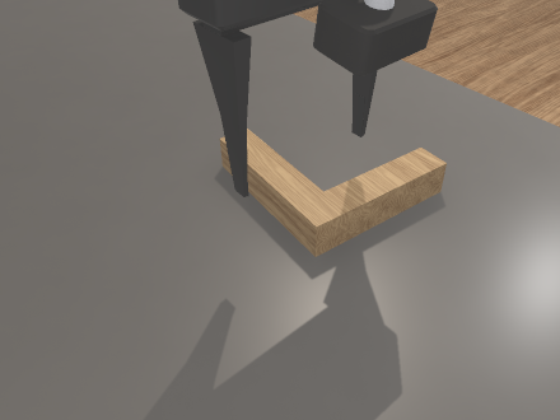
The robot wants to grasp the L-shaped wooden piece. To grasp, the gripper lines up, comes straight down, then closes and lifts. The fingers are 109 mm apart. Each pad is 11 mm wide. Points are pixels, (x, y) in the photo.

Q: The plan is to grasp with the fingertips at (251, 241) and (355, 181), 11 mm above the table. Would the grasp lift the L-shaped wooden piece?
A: Yes.
